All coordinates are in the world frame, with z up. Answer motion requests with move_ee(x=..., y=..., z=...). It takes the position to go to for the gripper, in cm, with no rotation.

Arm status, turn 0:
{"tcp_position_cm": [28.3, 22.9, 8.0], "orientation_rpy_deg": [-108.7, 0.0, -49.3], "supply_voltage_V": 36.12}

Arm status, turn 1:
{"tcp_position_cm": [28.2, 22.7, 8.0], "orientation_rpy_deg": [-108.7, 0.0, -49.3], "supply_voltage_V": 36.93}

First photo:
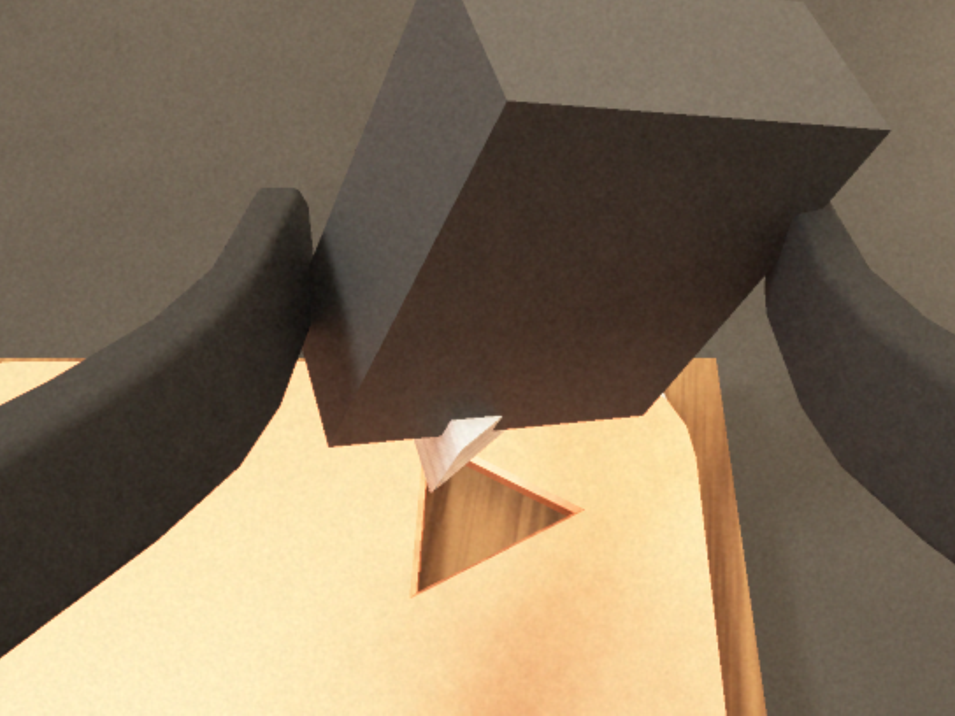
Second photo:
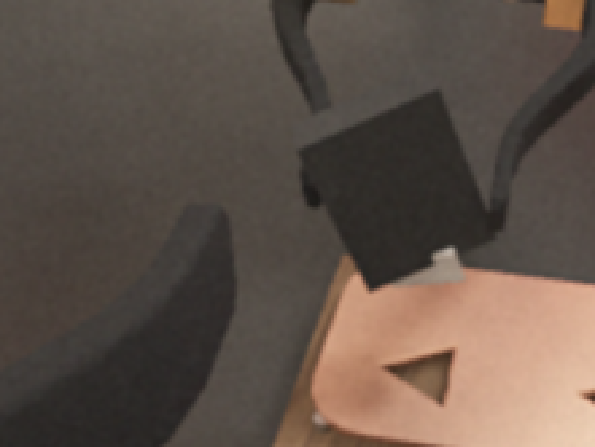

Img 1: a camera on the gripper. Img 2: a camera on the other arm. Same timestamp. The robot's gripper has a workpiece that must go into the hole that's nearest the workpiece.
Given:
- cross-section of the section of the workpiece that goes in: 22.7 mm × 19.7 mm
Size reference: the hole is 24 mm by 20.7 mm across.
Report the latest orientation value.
[-108.7, 0.0, -49.3]

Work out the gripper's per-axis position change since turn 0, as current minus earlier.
[-0.1, -0.2, 0.0]

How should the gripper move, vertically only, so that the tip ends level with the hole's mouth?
move_ee(x=28.2, y=22.7, z=4.7)
